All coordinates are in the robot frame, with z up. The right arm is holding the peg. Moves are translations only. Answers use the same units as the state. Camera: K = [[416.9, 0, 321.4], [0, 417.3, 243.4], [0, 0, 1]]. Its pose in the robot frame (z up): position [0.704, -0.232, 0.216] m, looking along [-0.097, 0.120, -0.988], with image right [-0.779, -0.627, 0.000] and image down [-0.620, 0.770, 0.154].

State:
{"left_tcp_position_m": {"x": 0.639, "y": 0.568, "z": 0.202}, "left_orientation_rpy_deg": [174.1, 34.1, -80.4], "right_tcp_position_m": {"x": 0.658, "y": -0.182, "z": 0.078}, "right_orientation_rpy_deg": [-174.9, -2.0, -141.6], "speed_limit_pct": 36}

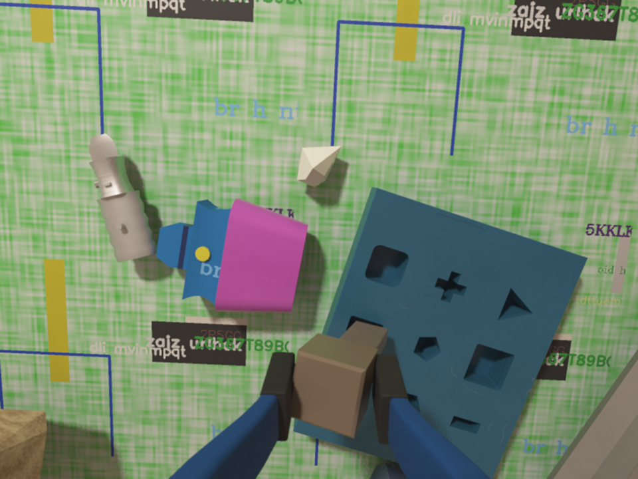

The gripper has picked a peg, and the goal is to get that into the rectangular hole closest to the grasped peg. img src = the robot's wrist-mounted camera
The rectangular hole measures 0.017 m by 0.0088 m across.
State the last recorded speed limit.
36%
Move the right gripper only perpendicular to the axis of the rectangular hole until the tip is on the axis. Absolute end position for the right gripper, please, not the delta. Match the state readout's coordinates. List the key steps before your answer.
Now at {"x": 0.658, "y": -0.182, "z": 0.078}
Move by {"x": 0.001, "y": 0.002, "z": 0.000}
x: 0.658 + 0.001 = 0.659
y: -0.182 + 0.002 = -0.180
z: 0.078 + 0.000 = 0.078
So: {"x": 0.659, "y": -0.180, "z": 0.078}
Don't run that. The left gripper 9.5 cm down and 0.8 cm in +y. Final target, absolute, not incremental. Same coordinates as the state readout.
{"x": 0.639, "y": 0.576, "z": 0.107}
